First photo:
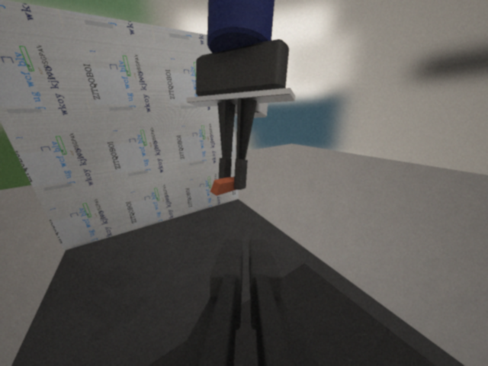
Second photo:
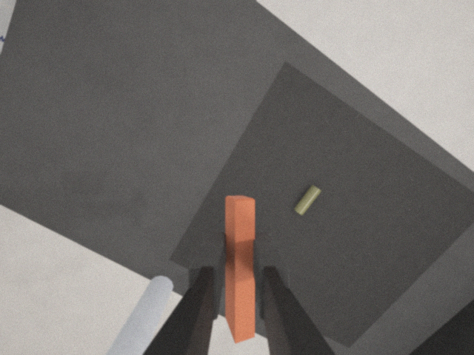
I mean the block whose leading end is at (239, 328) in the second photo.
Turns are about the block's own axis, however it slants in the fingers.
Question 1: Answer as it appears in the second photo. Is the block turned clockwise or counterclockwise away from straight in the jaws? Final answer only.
Counterclockwise

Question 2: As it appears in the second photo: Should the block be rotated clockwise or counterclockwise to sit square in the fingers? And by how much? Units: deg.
Clockwise, 20°

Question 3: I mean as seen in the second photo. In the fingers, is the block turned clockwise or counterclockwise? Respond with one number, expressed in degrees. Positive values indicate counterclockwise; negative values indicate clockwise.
20
